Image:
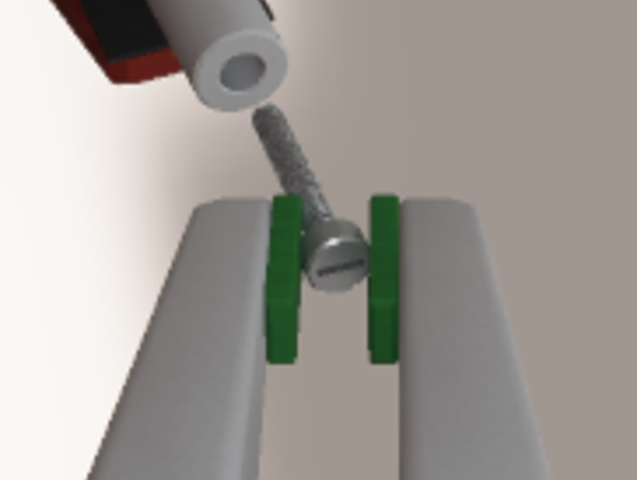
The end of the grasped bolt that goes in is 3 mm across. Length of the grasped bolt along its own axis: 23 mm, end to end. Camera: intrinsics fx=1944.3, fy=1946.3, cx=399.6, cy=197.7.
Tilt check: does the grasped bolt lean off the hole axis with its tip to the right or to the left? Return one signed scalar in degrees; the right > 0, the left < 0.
2

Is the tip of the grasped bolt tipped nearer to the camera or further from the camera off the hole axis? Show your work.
If it were straight, the grasped bolt would be seen about 44° from end-on
It's seen about 35° from end-on
Its tail end leans 44 - 35 = 9° nearer to the camera, so its tip points further from the camera
=> further

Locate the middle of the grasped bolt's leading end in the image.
(266, 116)

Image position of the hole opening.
(242, 73)

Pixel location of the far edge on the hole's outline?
(250, 88)

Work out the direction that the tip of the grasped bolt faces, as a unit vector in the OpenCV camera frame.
[-0.31, -0.55, 0.77]

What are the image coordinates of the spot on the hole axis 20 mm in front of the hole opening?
(319, 212)

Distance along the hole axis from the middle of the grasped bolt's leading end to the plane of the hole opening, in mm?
6.5 mm

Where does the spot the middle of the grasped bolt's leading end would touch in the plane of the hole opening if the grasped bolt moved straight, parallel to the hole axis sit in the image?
(242, 73)

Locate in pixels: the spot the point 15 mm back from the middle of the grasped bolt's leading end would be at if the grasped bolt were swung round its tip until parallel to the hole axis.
(326, 224)
